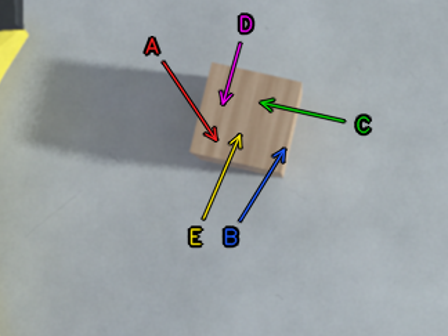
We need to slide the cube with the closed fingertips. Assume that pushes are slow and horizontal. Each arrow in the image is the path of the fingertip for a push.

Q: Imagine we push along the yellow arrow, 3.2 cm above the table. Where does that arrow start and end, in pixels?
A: From (203, 218) to (239, 135)

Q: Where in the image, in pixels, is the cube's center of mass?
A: (248, 122)

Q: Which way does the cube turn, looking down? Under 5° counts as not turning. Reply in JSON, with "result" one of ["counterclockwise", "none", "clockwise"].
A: {"result": "none"}
